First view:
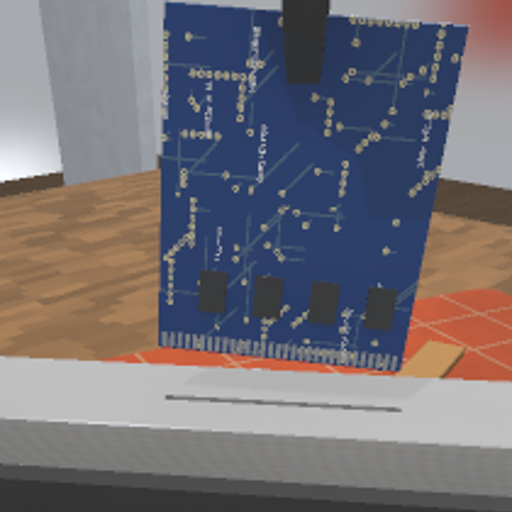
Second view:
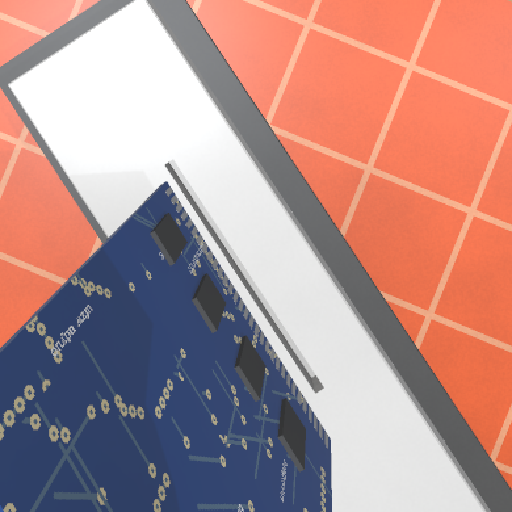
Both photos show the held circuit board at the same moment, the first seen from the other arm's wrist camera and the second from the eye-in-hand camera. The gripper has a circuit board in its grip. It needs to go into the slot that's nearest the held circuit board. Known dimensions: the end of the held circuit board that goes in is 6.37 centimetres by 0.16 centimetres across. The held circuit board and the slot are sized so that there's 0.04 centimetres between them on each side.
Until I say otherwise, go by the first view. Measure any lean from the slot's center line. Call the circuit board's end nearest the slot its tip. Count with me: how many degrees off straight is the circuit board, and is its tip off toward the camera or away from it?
10 degrees, toward the camera.
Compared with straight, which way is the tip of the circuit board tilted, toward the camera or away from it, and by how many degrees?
Toward the camera, 10°
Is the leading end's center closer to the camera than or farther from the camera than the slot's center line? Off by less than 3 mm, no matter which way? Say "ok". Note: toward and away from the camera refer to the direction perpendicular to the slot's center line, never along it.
ok
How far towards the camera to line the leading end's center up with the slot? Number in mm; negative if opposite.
+1.5
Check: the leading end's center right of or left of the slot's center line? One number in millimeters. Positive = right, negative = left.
-1.4
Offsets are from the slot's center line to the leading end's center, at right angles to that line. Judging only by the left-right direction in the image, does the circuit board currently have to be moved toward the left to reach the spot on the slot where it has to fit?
No
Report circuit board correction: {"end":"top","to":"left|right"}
{"end":"top","to":"left"}
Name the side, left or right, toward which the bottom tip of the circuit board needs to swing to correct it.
right
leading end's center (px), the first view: (278, 358)
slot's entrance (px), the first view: (281, 403)
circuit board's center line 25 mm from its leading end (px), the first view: (289, 252)
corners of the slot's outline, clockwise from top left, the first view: (166, 395), (400, 407), (400, 412), (164, 399)
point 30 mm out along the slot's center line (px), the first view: (286, 287)
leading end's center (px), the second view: (244, 308)
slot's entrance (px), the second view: (244, 276)
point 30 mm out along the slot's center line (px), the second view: (249, 347)
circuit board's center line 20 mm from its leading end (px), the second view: (227, 368)
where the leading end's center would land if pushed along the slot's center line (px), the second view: (242, 284)
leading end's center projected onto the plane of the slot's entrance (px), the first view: (276, 401)
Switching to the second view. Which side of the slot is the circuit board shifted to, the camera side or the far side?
The far side, 2.0 mm.
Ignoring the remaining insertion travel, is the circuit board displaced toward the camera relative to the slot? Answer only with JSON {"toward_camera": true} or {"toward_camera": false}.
{"toward_camera": false}
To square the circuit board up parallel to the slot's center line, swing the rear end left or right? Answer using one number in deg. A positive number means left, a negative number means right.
-10
